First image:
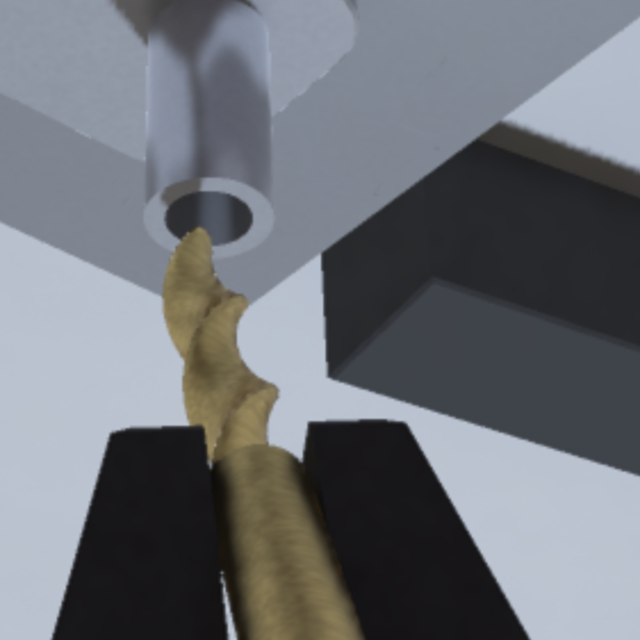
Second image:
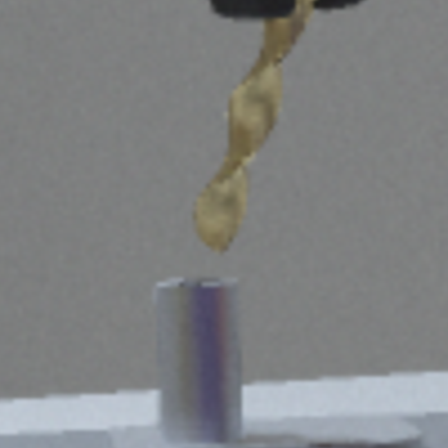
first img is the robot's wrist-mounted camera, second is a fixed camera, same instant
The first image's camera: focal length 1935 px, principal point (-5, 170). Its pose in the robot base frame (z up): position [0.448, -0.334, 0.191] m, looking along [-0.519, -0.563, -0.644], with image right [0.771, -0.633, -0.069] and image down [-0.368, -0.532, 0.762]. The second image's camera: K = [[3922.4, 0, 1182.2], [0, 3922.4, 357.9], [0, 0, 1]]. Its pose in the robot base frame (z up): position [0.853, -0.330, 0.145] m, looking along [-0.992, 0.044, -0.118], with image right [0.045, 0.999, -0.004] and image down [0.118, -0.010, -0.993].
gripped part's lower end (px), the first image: (193, 264)
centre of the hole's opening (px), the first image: (208, 219)
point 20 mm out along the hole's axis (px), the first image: (209, 449)
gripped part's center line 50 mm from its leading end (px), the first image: (298, 634)
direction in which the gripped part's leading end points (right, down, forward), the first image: [0.00, -0.30, 0.95]
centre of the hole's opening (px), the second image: (196, 283)
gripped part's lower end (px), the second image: (209, 238)
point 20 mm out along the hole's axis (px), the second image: (191, 114)
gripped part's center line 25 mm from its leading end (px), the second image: (268, 63)
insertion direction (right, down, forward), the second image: [0.00, 0.99, 0.12]
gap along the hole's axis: 5.3 mm
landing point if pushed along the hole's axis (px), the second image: (211, 282)
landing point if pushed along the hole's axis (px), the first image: (193, 208)

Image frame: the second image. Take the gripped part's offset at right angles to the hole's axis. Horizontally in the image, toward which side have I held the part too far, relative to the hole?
The right.

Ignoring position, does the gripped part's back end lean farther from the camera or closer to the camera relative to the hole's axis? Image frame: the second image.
closer

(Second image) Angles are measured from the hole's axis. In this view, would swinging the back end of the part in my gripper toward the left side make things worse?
No

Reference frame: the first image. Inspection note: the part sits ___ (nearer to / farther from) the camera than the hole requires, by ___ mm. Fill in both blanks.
Nearer to, 1.3 mm
